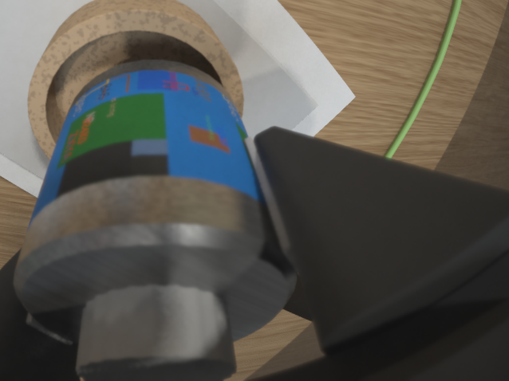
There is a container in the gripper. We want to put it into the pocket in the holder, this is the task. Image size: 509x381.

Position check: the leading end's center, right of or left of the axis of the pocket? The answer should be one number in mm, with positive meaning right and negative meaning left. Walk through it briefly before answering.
Leading end at (153, 137), pocket at (136, 118)
Gap along the axis ≈ 1.6 mm
Pushed straight in, it lands at (152, 134)
Its miss has a component of 14.8 px right
Scale that way ≈ 3.39 px/mm
Offset = 14.8 / 3.39 = 4.4 mm
Answer: 4.4
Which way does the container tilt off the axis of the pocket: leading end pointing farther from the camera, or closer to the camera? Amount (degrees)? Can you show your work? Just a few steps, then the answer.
If it were straight, the container would be seen about 36° from end-on
It's seen about 36° from end-on
Its back end leans 36 - 36 = 0°
Answer: 0 degrees
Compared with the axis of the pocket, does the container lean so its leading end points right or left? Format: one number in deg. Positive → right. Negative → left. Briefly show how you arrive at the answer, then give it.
Leading end at (153, 137)
50 mm back along its center line: (155, 288)
If it were straight, that would be at (171, 287)
The difference has a component of 15.8 px left
At about 5.26 px/mm, that's 15.8 / 5.26 = 3.0 mm
Its back end leans asin(3.0 / 50) = 3° that way, so its leading end points right
Answer: 3
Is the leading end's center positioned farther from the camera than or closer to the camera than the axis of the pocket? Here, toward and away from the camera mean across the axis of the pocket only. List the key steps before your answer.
Leading end at (153, 137), pocket at (136, 118)
Gap along the axis ≈ 1.6 mm
Pushed straight in, it lands at (152, 134)
Its miss has a component of 17.5 px farther from the camera
Scale that way ≈ 2.78 px/mm
Offset = 17.5 / 2.78 = 6.3 mm
Answer: Farther
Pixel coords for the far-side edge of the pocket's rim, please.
(143, 184)
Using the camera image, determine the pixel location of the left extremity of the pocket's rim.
(47, 124)
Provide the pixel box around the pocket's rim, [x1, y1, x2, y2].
[45, 30, 226, 184]
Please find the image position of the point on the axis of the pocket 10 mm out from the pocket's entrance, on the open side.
(137, 138)
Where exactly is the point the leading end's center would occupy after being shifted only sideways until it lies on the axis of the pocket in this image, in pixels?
(136, 121)
